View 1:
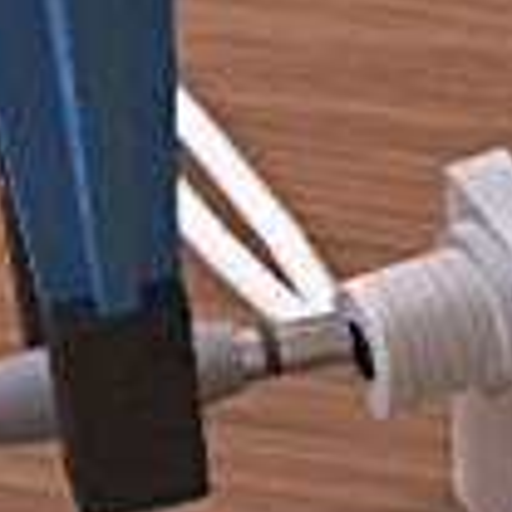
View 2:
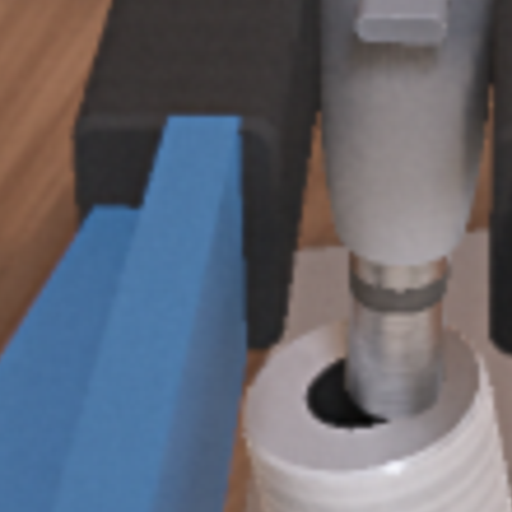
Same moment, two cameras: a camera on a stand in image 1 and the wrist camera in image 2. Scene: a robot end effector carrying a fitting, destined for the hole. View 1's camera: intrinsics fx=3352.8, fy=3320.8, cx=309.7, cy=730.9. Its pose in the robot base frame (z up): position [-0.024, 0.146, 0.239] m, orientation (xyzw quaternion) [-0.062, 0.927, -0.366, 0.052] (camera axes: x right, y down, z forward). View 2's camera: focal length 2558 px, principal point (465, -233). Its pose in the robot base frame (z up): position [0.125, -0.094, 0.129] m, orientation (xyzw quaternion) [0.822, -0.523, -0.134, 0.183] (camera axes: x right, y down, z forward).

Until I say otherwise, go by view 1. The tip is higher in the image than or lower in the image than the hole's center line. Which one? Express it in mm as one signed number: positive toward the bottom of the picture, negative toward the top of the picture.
-2.2

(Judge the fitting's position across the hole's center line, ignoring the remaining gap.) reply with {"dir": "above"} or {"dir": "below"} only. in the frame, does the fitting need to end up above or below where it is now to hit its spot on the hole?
{"dir": "below"}

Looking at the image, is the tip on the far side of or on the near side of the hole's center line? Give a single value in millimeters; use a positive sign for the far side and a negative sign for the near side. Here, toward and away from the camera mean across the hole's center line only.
0.9

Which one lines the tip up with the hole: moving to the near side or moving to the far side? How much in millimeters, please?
near side, 0.9 mm

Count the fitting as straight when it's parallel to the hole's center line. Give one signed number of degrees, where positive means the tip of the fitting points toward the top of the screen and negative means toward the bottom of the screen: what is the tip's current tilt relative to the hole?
-7

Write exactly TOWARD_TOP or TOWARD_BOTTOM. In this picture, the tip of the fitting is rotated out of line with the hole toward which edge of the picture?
TOWARD_BOTTOM

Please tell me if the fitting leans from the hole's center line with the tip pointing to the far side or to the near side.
near side

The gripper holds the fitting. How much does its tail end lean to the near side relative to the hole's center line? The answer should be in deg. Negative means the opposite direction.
-8

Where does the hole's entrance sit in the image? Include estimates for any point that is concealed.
(361, 351)

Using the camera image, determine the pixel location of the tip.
(346, 335)

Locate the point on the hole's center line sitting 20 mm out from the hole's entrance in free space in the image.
(192, 408)

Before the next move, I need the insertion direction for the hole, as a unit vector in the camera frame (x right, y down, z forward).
[0.91, -0.33, 0.25]

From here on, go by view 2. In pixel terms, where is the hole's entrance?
(363, 389)

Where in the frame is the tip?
(394, 388)

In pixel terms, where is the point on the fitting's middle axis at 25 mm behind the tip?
(405, 43)

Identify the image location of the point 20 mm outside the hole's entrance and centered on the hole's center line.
(305, 123)

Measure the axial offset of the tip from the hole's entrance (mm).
0.7 mm

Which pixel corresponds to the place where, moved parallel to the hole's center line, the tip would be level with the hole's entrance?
(396, 396)

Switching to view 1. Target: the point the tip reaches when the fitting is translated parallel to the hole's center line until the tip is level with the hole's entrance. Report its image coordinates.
(352, 333)
